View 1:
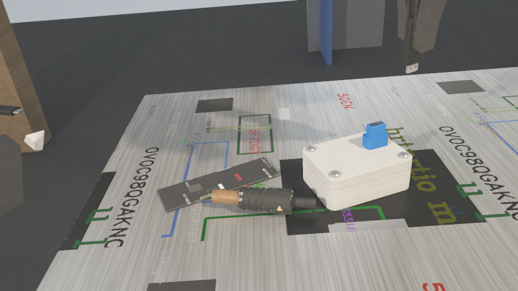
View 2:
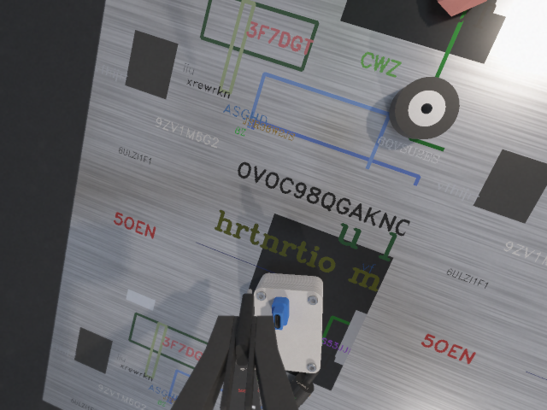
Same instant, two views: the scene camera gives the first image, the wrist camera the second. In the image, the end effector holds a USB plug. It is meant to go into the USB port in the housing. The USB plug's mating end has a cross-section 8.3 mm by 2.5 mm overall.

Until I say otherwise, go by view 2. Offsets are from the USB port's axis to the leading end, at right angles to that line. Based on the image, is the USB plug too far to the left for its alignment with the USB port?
Yes
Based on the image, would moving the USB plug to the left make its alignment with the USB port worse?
Yes
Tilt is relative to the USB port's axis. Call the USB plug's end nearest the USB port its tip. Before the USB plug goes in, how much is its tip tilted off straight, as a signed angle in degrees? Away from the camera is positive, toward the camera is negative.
-4°
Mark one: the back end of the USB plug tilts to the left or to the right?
right
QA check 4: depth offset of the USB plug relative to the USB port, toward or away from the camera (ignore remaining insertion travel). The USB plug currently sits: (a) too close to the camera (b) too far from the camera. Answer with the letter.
a
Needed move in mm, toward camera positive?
-25.8 mm
